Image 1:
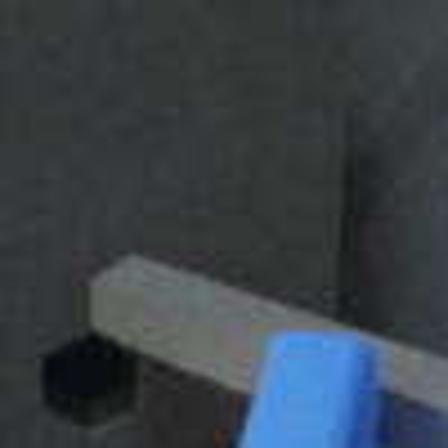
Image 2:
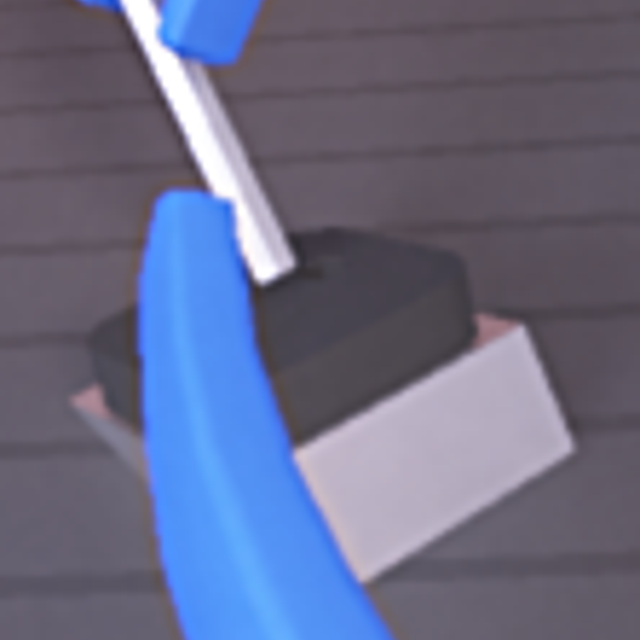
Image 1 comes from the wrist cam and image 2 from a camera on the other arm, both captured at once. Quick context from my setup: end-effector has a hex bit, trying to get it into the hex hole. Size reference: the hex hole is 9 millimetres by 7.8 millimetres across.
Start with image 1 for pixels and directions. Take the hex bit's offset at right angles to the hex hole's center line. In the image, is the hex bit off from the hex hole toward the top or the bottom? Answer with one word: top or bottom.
top
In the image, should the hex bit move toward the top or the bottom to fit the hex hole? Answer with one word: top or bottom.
bottom
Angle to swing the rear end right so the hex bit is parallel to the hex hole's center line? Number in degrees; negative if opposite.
-22
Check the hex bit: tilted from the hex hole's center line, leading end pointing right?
no
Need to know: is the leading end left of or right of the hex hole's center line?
right
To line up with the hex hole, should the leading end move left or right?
left
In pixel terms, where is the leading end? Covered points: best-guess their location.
(128, 299)
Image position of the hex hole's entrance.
(93, 383)
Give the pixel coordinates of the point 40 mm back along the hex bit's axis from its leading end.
(393, 399)
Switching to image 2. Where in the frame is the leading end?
(277, 275)
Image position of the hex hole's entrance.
(323, 268)
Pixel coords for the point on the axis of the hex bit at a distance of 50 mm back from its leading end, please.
(156, 21)
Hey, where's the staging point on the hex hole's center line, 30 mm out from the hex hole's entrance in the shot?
(287, 107)
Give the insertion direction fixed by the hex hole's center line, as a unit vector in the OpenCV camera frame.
[0.25, 0.93, 0.25]
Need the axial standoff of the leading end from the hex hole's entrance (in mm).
1.3 mm
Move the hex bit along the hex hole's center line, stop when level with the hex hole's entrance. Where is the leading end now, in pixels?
(279, 282)
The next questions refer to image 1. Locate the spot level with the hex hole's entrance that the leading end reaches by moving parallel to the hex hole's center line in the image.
(127, 296)
